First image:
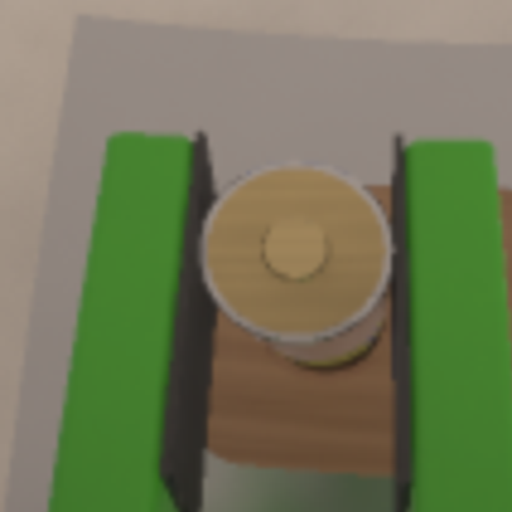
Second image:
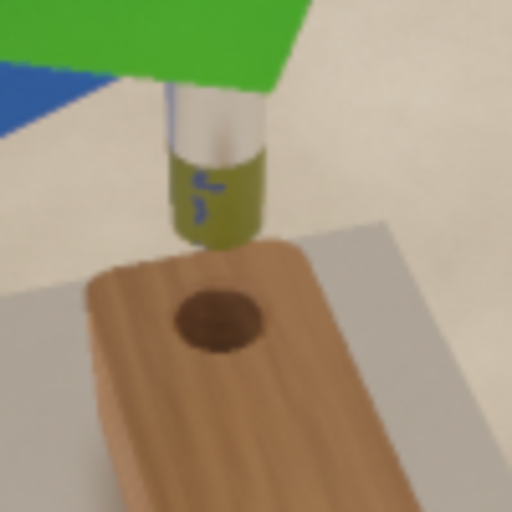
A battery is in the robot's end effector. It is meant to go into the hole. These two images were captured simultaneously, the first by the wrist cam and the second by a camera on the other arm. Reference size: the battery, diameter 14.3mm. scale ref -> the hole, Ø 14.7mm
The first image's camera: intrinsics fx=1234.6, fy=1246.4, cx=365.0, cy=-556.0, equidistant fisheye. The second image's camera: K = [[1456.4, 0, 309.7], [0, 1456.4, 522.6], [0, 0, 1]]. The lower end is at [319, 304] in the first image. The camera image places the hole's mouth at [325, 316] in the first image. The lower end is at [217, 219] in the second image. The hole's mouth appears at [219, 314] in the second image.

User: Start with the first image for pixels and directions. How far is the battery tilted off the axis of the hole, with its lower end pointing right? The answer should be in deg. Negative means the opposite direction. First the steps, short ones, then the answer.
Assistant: Lower end at [319, 304]
50 mm back along its center line: [296, 250]
If it were straight, that would be at [296, 250]
The difference has a component of 0.0 px right
At about 13.91 px/mm, that's 0.0 / 13.91 = 0.0 mm
Its top leans asin(0.0 / 50) = 0° that way
=> 0
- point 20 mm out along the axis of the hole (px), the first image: [319, 304]
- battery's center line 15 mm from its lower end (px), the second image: [216, 141]
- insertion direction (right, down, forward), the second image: [-0.04, 0.59, 0.81]
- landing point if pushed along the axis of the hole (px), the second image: [219, 314]
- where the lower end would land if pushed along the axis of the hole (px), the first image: [325, 316]
